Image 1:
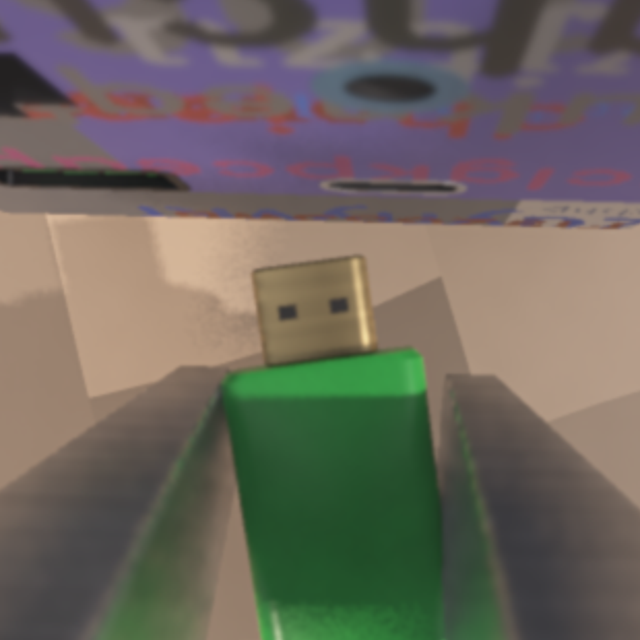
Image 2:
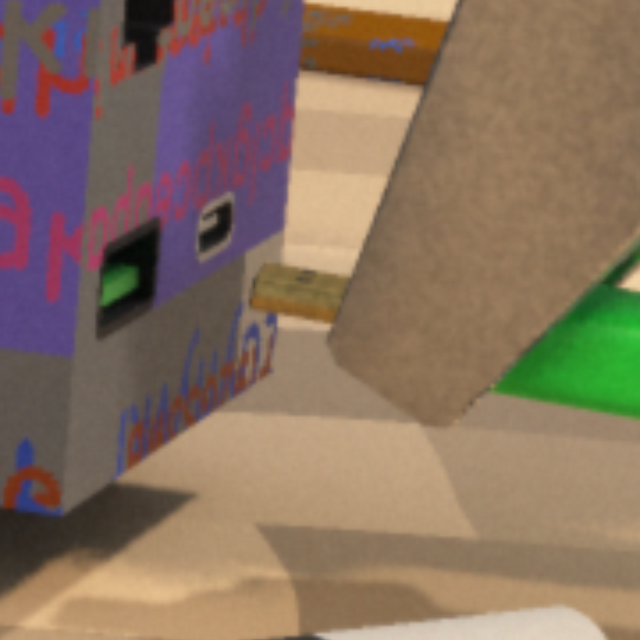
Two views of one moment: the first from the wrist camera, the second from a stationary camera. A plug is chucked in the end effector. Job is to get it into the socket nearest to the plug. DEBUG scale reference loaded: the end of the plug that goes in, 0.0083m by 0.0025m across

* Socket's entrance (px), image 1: (393, 186)
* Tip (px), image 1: (307, 262)
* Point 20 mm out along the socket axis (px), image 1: (383, 480)
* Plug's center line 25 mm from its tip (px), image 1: (355, 597)
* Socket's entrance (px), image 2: (215, 226)
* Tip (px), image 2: (256, 285)
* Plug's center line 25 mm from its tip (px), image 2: (612, 349)
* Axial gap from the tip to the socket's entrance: 0.49 cm
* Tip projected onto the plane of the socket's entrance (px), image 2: (189, 276)
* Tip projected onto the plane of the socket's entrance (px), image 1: (309, 192)
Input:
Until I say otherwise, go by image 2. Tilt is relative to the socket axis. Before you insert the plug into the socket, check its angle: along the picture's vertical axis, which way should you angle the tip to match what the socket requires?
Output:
Down
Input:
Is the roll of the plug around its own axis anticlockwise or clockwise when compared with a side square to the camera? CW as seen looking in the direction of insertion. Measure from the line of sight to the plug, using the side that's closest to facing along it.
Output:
Anticlockwise
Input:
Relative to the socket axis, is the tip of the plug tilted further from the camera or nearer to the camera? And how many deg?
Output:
Nearer, 10°
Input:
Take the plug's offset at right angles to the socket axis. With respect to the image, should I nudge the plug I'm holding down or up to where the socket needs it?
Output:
up
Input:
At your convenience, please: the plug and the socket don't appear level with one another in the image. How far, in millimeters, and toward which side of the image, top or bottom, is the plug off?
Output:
Toward the bottom, 3.7 mm
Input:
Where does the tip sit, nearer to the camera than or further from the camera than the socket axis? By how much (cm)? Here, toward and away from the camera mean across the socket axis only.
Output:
Nearer, 0.53 cm
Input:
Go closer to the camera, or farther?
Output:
Farther.
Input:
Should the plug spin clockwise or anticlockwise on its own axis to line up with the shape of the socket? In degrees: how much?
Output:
Anticlockwise, 2°
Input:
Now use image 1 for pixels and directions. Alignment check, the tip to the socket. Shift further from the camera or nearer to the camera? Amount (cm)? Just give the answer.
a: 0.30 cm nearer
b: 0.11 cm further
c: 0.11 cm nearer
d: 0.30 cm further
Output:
a
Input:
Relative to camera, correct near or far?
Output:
Near
